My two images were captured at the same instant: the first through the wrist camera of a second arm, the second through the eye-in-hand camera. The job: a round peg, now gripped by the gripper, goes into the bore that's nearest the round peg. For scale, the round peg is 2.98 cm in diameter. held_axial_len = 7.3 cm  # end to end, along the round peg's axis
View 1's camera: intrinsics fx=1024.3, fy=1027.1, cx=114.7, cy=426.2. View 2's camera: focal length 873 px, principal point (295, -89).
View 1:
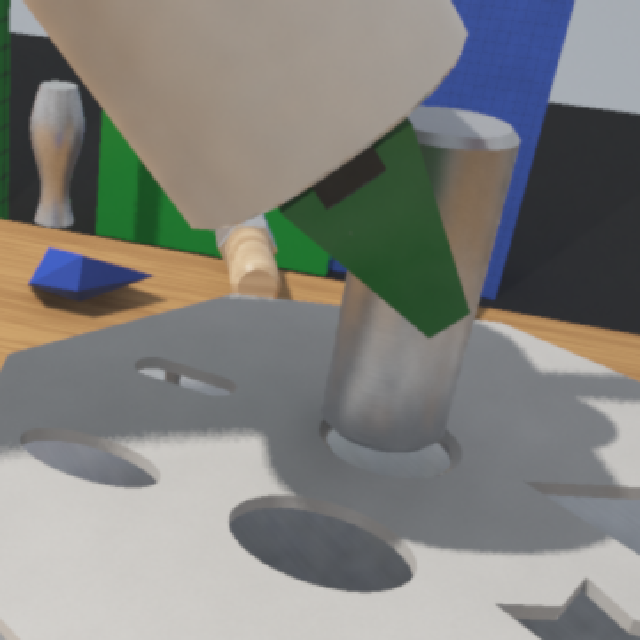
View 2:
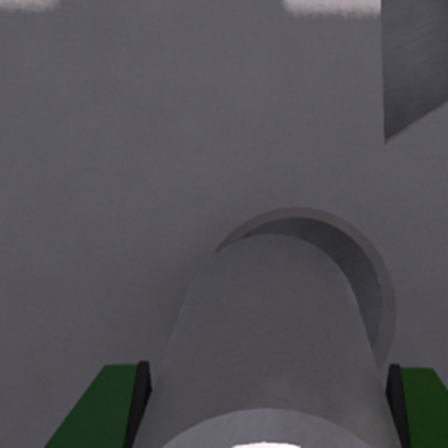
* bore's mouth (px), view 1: (390, 439)
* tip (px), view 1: (381, 424)
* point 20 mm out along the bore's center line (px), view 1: (407, 366)
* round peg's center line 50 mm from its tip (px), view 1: (424, 228)
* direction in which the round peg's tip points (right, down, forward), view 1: [-0.06, 0.86, 0.50]
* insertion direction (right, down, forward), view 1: [-0.06, 0.86, 0.50]
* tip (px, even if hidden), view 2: (270, 324)
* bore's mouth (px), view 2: (296, 311)
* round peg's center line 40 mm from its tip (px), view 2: (268, 430)
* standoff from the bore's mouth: 1.5 mm
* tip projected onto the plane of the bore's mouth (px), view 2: (270, 321)
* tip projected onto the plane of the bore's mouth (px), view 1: (379, 430)
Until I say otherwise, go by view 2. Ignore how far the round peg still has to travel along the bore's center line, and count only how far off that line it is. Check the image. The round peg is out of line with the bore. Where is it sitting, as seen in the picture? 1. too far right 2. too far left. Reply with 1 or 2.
2
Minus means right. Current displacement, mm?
4.4 mm
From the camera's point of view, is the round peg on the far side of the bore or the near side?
The far side
